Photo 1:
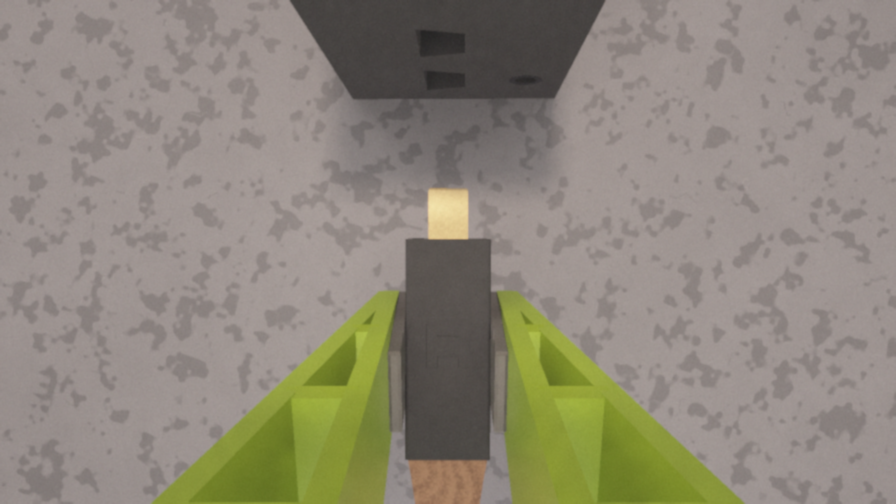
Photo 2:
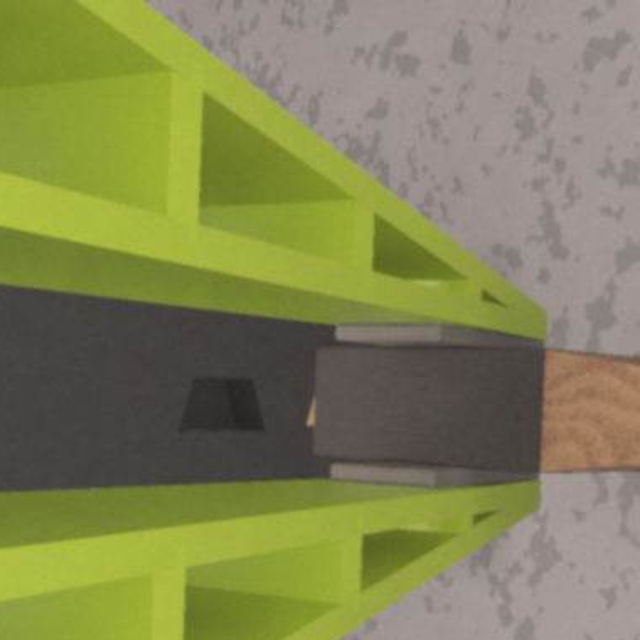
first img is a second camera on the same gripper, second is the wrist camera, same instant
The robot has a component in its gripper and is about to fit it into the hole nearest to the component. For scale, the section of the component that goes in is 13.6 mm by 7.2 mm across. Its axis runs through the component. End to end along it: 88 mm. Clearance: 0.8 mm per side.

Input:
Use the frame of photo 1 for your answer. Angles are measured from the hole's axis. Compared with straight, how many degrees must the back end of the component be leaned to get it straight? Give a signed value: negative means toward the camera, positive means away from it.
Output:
-3°
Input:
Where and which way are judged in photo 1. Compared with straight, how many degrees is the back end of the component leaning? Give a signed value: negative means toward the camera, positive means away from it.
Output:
+3°
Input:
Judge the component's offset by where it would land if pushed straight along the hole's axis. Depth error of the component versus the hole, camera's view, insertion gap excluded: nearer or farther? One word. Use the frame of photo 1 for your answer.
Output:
farther
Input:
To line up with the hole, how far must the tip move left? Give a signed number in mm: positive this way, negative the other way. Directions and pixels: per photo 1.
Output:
1.4
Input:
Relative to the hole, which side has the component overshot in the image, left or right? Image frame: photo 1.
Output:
Right
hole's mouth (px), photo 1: [441, 43]
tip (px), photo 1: [448, 190]
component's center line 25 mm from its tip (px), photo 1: [448, 321]
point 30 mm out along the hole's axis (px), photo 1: [441, 205]
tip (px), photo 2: [343, 401]
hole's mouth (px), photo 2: [223, 404]
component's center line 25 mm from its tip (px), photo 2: [460, 406]
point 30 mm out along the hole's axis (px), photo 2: [332, 410]
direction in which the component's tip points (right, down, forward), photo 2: [-0.77, -0.04, 0.63]
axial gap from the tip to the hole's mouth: 26.7 mm
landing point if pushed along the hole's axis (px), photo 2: [247, 397]
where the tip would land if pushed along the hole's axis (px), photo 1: [448, 51]
